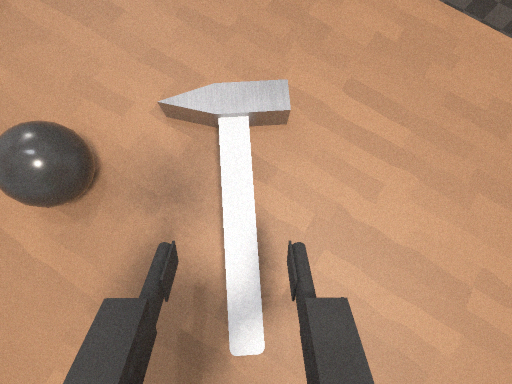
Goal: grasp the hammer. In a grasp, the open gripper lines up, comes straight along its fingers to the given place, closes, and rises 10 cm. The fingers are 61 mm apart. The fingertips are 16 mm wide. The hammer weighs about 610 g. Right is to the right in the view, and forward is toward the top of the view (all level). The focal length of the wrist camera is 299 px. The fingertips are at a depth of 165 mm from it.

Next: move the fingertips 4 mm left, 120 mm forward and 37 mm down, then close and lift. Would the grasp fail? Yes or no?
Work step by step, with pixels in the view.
Open fingertips: [192, 88] and [273, 89]
Their height above the table: 53 mm
Way in: clear.
Between the pads: nothing. They close 27 mm short of it.
Answer: Yes
